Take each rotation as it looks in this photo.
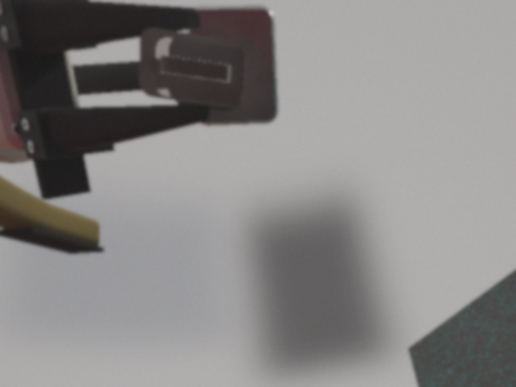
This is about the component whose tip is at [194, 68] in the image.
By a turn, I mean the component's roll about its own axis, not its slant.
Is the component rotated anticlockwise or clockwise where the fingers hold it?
Clockwise

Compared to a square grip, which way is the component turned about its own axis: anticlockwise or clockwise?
Clockwise
